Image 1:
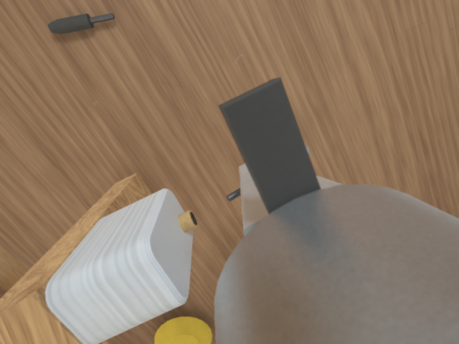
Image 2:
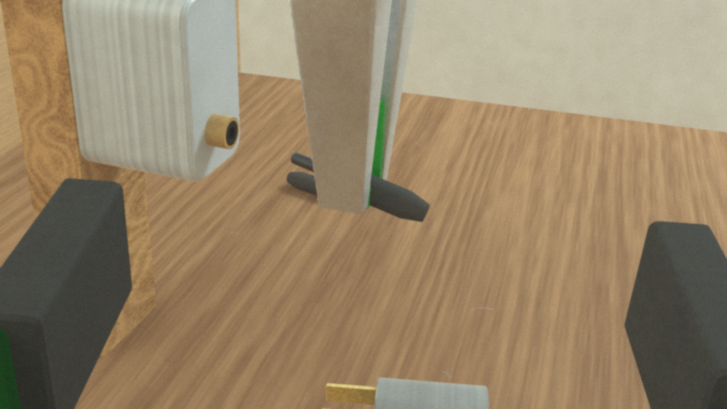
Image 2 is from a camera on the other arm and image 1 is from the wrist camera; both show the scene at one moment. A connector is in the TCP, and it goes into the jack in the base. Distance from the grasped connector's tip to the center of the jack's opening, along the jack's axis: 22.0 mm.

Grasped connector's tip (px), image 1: (227, 199)
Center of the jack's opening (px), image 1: (193, 218)
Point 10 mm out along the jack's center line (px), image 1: (209, 211)
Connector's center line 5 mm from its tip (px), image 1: (234, 194)
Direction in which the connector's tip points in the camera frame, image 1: [-0.85, 0.49, -0.20]
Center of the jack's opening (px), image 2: (231, 133)
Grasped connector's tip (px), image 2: (292, 156)
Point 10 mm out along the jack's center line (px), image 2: (259, 138)
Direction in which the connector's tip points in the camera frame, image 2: [-0.91, -0.39, 0.17]
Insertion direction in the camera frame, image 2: [-0.94, -0.18, 0.29]
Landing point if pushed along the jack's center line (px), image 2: (232, 145)
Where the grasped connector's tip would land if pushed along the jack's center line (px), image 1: (194, 215)

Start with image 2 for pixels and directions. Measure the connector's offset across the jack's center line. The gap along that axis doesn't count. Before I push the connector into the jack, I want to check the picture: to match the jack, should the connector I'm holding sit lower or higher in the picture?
higher

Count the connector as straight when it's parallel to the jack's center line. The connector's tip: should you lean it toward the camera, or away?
away

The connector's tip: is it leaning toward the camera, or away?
toward

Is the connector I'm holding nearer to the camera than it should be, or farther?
It's farther than it should be.

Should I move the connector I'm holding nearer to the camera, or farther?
I should move it nearer.

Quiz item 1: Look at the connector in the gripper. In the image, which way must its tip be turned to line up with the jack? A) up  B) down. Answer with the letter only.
B

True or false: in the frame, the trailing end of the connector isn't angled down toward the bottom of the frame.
False

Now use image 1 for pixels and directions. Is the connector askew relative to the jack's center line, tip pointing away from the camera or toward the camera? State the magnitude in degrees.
12° toward

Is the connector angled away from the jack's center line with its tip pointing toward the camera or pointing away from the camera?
Toward

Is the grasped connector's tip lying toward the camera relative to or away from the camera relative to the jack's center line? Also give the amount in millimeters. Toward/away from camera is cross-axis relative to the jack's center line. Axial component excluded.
4 mm away

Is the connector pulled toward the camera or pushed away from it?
pushed

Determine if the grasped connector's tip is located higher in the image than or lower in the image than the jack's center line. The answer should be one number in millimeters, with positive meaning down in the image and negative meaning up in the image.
-2

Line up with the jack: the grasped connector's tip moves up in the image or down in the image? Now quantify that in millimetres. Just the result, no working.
2 mm down
